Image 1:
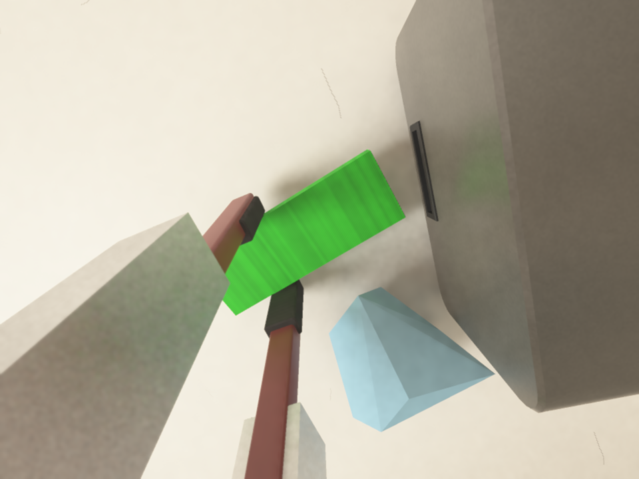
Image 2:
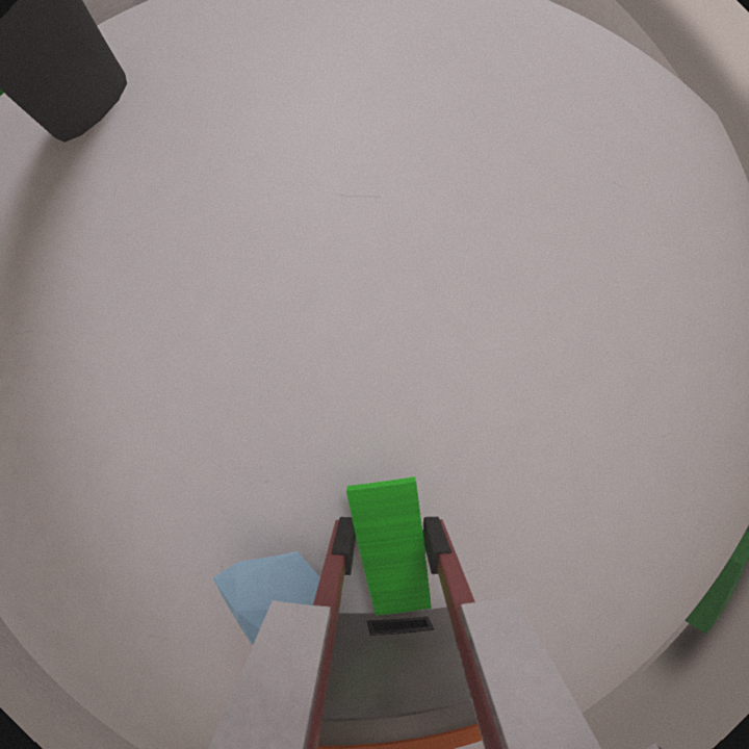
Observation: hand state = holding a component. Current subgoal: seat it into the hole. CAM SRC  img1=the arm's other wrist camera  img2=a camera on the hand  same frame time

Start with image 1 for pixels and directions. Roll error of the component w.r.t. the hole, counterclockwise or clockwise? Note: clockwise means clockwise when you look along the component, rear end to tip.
Clockwise
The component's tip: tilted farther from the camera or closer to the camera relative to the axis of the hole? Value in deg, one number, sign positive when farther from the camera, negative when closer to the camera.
-1
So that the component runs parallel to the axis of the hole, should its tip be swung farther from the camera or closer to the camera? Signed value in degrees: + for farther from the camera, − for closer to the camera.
1
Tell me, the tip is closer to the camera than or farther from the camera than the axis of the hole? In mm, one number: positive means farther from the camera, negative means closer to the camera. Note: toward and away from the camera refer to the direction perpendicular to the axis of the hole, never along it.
0.7
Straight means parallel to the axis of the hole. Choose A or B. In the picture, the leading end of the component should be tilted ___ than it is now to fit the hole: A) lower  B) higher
A
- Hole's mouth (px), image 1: (422, 172)
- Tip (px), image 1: (387, 183)
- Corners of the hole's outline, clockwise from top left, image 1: (411, 131), (416, 129), (432, 214), (427, 211)
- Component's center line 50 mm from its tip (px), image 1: (277, 249)
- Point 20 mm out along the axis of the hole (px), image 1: (369, 186)
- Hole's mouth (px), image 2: (400, 625)
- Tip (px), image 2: (403, 609)
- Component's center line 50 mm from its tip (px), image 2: (390, 540)
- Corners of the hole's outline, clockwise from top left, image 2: (372, 622), (425, 618), (428, 626), (374, 630)
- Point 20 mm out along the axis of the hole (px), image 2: (407, 601)
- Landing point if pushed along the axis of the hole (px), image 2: (399, 624)
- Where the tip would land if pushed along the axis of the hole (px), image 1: (422, 174)
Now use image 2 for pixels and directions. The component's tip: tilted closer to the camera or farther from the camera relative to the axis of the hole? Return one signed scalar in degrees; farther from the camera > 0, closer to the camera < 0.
8
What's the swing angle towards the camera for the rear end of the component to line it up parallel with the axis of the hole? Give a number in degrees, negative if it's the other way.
-8
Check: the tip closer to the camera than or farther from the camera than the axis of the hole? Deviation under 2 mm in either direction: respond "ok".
ok
